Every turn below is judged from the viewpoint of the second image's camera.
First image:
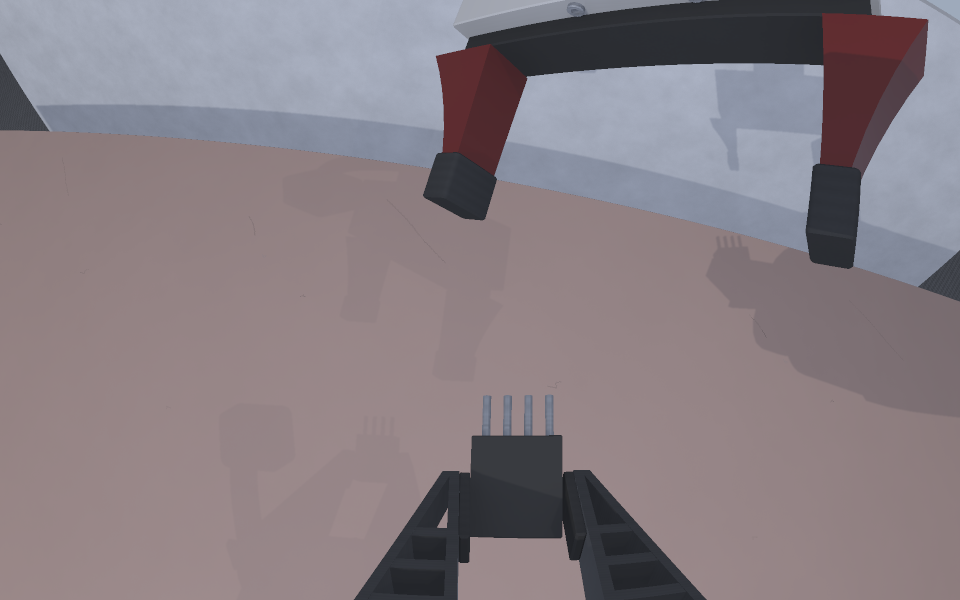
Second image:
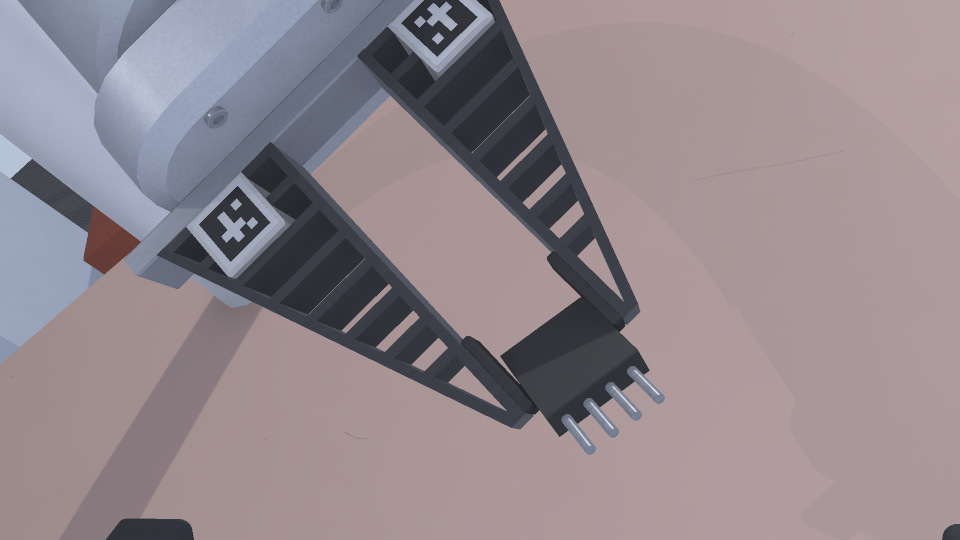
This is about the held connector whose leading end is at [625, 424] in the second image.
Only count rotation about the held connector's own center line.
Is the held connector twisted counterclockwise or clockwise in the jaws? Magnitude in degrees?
Clockwise, 9°
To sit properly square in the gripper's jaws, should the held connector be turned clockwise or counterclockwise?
Counterclockwise
